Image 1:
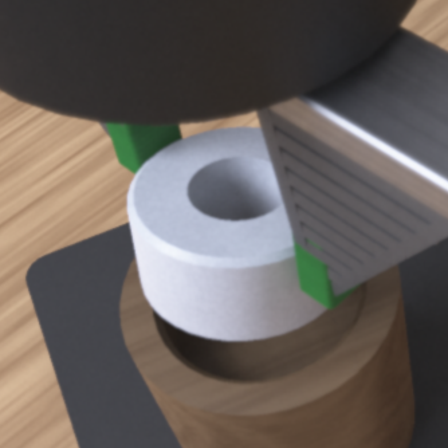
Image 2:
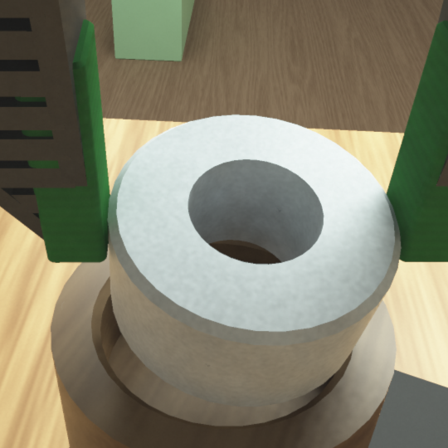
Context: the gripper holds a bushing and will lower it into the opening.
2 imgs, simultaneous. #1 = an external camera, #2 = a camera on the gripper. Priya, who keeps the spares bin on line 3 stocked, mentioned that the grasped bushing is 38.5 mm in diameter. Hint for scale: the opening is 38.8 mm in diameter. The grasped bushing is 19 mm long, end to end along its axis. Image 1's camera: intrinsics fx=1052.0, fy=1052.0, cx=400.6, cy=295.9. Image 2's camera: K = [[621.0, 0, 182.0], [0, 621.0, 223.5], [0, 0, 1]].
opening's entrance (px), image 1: (259, 288)
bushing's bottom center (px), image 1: (245, 265)
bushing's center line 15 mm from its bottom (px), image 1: (239, 203)
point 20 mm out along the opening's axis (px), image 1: (239, 226)
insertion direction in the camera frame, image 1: [0.06, 0.54, 0.84]
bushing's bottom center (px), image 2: (236, 286)
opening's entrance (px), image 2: (221, 315)
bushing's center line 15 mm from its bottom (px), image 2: (251, 225)
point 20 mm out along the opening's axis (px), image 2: (228, 216)
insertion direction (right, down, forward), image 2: [-0.01, 0.78, 0.62]
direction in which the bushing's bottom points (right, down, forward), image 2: [-0.07, 0.62, 0.78]
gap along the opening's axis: 6.3 mm
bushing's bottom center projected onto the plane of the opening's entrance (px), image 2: (234, 314)
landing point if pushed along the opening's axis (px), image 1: (251, 284)
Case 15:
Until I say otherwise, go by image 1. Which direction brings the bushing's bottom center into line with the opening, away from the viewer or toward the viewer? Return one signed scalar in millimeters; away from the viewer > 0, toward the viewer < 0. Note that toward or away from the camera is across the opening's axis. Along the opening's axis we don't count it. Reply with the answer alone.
-1.6
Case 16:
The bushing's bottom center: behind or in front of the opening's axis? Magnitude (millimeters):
behind, 1.6 mm
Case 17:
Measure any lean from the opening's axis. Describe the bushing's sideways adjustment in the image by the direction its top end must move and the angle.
Left, 9°
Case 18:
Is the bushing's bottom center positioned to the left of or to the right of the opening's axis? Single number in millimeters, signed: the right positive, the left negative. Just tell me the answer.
-1.2
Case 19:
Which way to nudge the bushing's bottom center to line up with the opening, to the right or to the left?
right
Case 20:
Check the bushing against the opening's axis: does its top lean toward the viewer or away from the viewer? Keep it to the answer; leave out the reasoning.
away
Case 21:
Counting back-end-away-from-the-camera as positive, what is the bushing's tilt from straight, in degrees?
10 degrees
